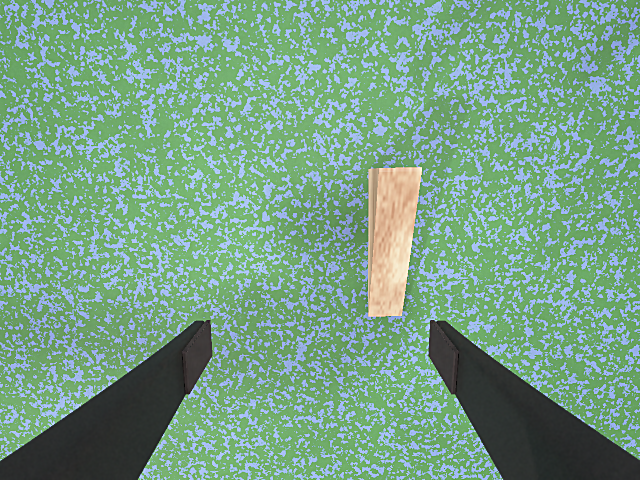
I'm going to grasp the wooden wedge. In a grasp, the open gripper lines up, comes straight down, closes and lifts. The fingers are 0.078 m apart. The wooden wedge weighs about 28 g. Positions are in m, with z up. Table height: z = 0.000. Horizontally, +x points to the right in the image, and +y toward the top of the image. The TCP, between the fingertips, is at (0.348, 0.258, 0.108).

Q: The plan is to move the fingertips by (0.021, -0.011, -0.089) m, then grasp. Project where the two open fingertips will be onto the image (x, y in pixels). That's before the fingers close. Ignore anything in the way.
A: (290, 289) and (420, 289)

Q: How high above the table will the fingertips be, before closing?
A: 0.020 m

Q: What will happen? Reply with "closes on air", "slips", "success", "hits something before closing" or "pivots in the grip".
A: closes on air

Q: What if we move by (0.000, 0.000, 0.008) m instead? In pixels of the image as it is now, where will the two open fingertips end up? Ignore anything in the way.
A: (204, 348) and (435, 348)

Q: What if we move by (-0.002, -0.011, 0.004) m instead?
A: (203, 371) and (424, 371)

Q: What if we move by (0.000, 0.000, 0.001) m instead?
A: (211, 338) and (429, 338)

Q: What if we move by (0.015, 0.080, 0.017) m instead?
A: (233, 91) and (516, 91)
